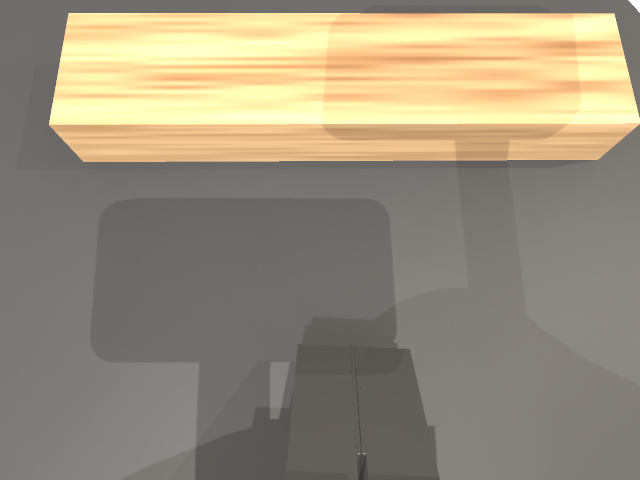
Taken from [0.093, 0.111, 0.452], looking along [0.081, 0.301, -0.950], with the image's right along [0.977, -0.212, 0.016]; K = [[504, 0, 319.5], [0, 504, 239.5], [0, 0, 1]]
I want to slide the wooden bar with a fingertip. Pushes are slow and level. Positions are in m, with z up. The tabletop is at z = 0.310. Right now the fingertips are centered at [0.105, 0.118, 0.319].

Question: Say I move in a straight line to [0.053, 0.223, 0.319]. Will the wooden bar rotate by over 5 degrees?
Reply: Yes.

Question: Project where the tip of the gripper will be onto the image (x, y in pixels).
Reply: [113, 64]

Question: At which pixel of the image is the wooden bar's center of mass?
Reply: [343, 89]
